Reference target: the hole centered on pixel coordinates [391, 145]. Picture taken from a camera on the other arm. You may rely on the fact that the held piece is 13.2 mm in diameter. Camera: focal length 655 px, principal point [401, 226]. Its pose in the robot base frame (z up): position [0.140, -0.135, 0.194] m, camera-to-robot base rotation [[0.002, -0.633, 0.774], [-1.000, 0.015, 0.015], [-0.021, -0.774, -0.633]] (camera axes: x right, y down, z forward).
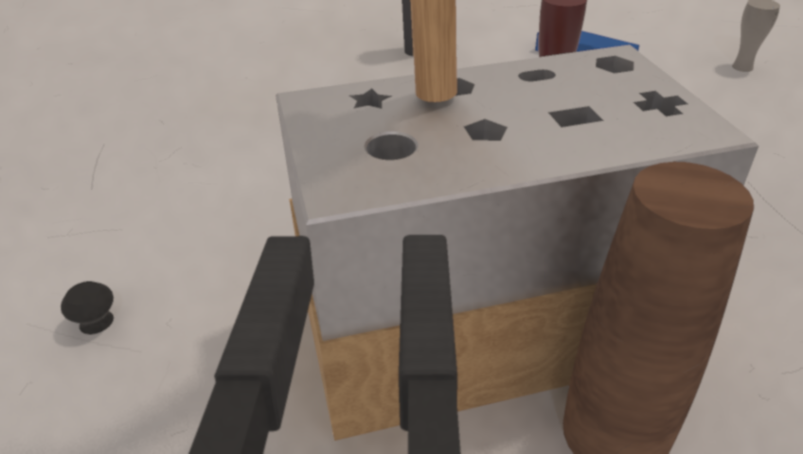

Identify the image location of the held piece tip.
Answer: [436, 92]

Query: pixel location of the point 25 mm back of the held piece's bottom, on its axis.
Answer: [433, 14]

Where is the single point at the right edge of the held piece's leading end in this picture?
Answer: [456, 91]

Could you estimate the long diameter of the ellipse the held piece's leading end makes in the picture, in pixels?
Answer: 41 px

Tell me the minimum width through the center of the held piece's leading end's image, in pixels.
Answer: 19 px

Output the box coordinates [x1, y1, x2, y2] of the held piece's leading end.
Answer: [415, 83, 456, 101]

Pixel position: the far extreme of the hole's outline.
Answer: [391, 132]

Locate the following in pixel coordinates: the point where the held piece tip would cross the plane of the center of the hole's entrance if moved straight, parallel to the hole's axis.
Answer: [436, 98]

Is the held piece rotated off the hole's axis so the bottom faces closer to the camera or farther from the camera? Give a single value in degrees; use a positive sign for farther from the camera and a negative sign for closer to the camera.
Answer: -1

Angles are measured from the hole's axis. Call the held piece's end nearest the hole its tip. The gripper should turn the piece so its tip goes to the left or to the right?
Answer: So the tip goes to the left.

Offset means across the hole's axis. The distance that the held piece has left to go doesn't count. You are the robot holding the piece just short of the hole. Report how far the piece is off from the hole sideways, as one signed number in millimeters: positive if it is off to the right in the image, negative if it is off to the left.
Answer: +13.7 mm

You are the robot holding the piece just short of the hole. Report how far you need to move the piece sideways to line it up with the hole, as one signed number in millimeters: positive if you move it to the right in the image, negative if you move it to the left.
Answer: -13.7 mm

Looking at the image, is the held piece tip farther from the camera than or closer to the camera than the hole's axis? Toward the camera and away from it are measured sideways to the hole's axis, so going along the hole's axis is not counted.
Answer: farther

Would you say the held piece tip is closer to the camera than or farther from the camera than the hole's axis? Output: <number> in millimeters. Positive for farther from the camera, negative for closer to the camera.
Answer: 27.9

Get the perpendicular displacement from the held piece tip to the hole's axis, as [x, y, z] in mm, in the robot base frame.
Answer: [-27.8, 14.0, 0.0]

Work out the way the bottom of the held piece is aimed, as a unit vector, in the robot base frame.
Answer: [-0.02, -0.04, -1.00]
